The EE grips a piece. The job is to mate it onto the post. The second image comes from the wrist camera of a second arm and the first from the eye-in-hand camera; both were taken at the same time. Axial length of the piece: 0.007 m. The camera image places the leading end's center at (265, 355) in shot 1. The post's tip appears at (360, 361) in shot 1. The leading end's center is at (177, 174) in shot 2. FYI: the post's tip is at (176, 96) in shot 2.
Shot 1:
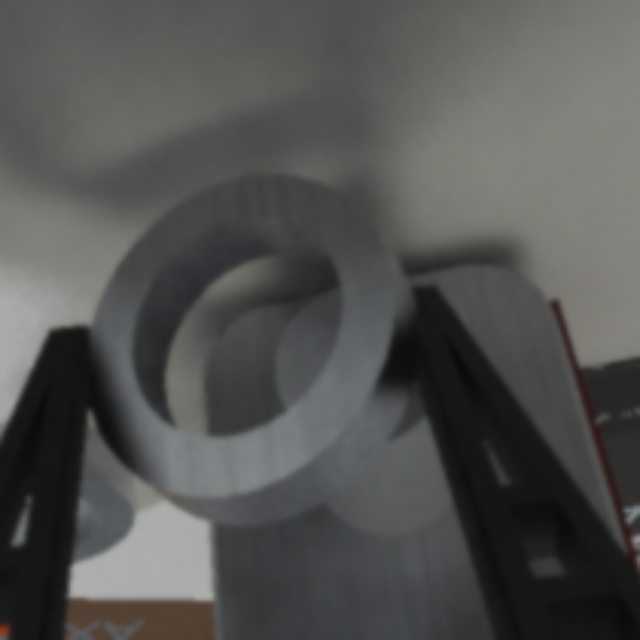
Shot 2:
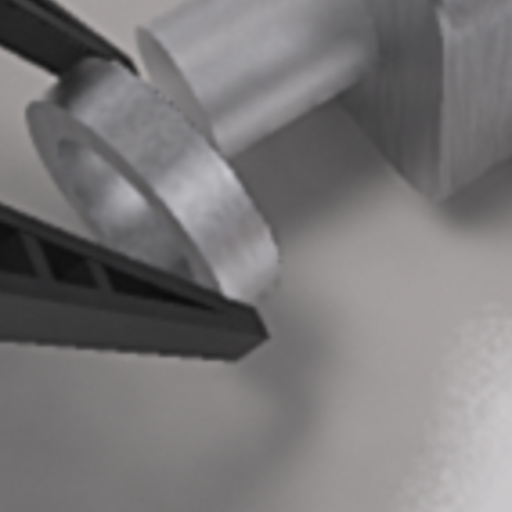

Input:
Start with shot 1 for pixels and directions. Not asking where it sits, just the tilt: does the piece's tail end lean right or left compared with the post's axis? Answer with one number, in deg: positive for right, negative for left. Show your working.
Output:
Leading end at (265, 355)
10 mm back along its center line: (222, 308)
If it were straight, that would be at (243, 300)
The difference has a component of 22.5 px left
At about 11.24 px/mm, that's 22.5 / 11.24 = 2.0 mm
Its tail end leans asin(2.0 / 10) = 12° that way, so its leading end points right
=> -12

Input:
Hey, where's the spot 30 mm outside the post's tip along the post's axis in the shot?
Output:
(305, 181)

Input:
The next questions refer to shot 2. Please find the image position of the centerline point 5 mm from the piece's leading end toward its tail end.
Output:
(142, 205)

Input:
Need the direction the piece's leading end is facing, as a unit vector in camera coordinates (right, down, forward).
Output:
[0.68, -0.63, 0.37]

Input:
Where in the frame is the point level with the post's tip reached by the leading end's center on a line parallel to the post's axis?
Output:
(218, 149)

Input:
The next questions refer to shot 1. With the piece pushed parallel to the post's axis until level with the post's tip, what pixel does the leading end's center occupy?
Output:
(276, 381)
